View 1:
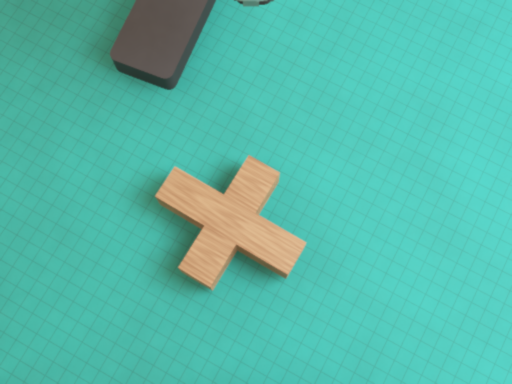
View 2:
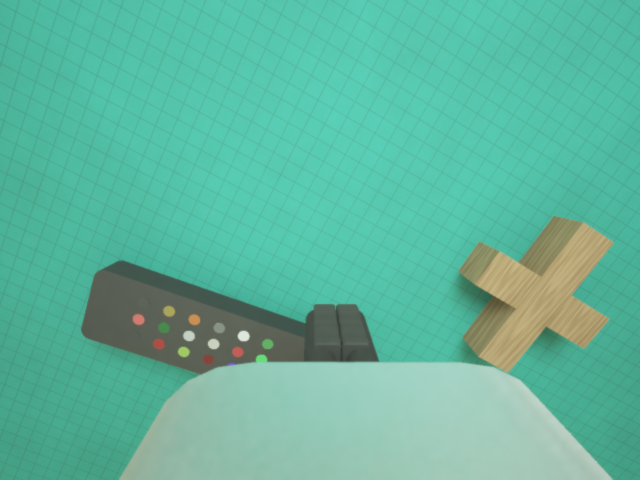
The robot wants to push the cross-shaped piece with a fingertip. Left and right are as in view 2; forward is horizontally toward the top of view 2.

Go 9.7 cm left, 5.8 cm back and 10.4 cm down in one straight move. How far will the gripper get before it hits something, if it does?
About 9.3 cm
